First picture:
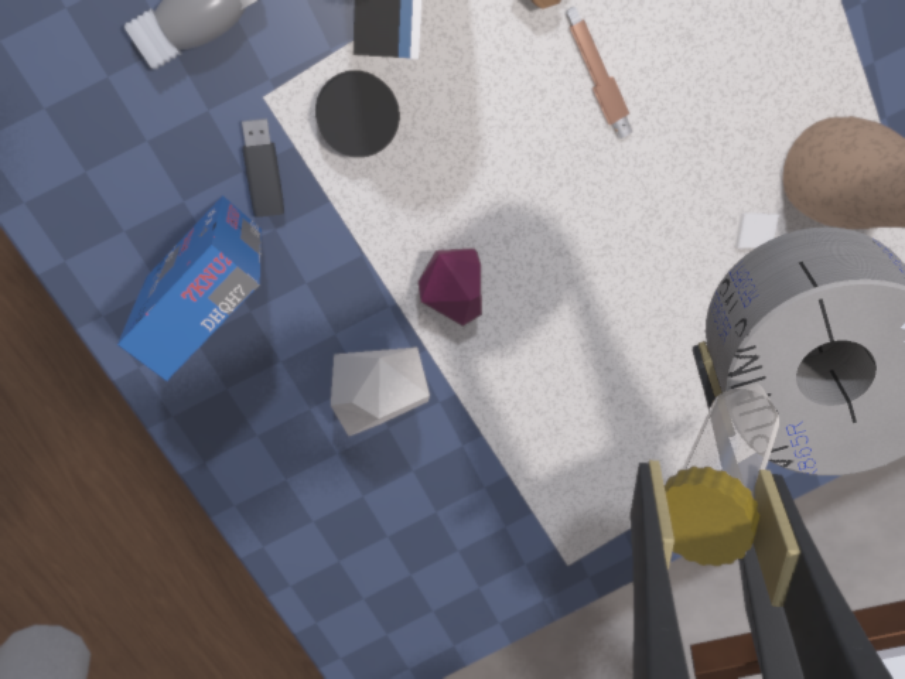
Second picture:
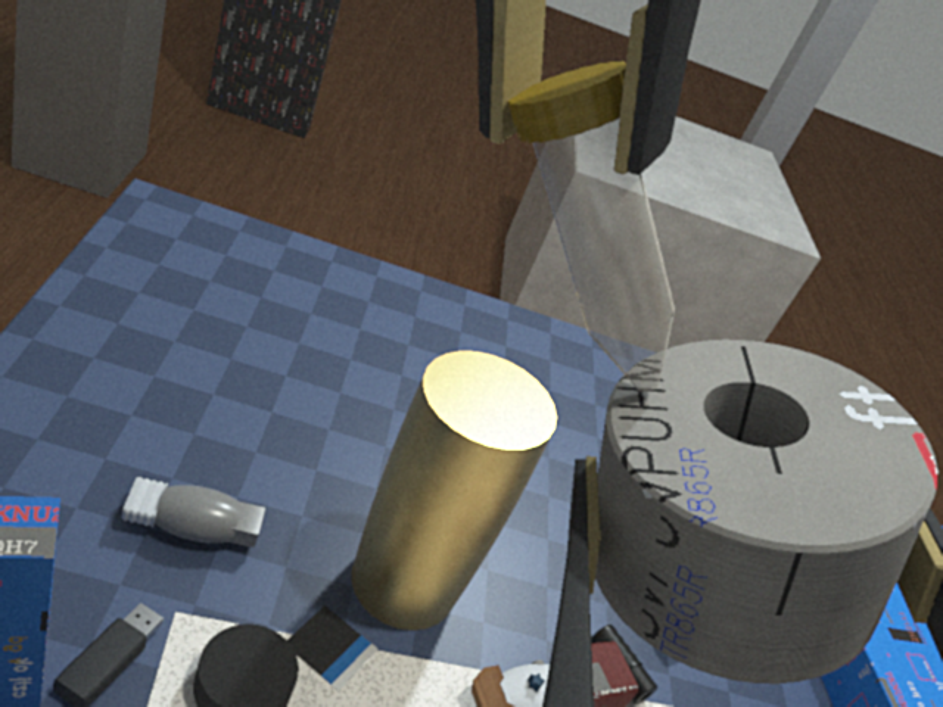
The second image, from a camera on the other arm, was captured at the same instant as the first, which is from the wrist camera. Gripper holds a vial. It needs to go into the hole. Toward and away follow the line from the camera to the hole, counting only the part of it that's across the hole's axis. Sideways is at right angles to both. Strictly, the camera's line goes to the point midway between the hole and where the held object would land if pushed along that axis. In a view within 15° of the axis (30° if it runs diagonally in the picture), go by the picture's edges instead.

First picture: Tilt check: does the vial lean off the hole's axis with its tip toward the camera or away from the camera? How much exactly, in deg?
Away, 12°
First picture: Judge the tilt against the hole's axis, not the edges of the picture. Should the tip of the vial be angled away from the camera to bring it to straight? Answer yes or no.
no
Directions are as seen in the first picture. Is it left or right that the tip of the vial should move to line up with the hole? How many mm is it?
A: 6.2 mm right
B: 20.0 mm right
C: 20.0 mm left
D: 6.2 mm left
B
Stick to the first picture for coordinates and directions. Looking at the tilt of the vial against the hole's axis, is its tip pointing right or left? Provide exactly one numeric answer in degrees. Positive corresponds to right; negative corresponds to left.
+18
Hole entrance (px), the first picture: (836, 373)
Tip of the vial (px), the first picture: (755, 390)
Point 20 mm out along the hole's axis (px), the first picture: (860, 416)
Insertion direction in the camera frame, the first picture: [0.10, -0.48, 0.87]
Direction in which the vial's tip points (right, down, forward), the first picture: [0.46, -0.42, 0.78]
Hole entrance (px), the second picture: (755, 413)
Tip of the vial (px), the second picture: (648, 386)
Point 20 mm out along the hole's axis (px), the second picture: (778, 327)
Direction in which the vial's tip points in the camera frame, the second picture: [0.31, 0.86, 0.40]
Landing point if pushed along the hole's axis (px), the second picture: (647, 394)
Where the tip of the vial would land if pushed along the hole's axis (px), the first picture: (753, 386)
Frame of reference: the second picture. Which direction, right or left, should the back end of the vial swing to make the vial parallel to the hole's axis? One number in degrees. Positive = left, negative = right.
-21
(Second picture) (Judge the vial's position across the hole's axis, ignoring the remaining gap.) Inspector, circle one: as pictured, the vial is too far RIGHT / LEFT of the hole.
Left
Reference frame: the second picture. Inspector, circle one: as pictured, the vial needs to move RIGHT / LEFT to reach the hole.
Right
